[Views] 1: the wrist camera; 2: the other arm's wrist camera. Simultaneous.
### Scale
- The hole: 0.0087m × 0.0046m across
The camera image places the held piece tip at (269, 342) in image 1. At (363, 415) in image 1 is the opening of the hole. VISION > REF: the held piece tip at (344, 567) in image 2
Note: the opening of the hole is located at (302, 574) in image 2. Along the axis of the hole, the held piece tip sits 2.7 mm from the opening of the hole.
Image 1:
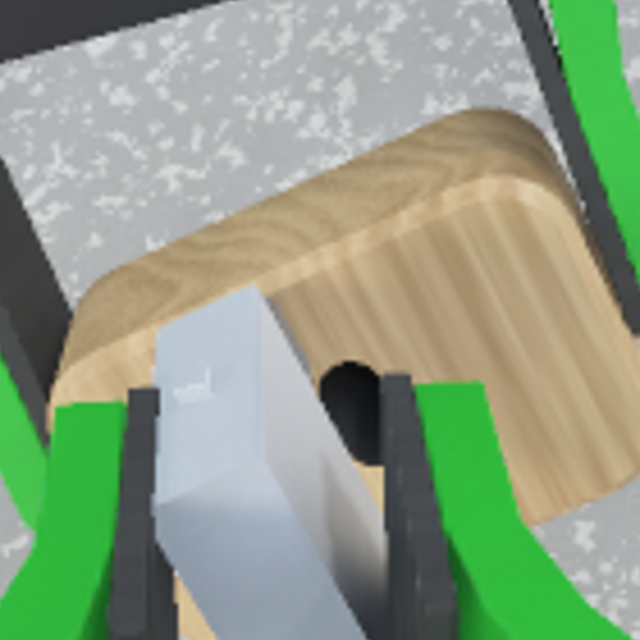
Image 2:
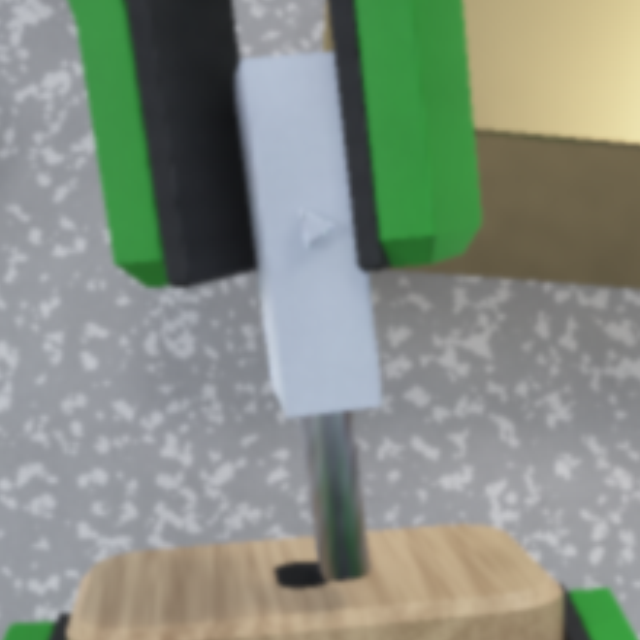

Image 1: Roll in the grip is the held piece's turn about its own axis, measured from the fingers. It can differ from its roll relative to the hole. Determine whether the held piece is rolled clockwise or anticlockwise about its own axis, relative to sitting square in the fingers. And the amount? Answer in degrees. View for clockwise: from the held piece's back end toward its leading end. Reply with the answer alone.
Anticlockwise, 24°

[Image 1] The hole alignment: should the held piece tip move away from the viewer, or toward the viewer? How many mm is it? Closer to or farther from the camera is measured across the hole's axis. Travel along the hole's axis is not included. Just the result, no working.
Away, 6.7 mm

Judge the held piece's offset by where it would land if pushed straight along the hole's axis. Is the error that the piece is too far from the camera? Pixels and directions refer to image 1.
No

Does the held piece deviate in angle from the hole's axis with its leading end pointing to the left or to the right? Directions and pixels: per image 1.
Left

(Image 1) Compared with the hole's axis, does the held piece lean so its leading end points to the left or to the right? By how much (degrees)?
Left, 3°

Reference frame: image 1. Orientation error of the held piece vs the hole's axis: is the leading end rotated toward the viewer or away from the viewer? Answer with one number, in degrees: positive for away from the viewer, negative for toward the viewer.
+1
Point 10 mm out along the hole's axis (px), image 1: (365, 483)
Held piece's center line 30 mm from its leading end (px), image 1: (281, 559)
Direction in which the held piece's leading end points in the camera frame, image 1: [-0.10, -0.40, 0.91]
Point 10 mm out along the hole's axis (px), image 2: (294, 458)
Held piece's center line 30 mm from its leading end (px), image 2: (296, 173)
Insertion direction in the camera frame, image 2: [0.04, 0.97, 0.26]
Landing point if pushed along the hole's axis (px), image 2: (346, 601)
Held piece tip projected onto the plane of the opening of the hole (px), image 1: (270, 326)
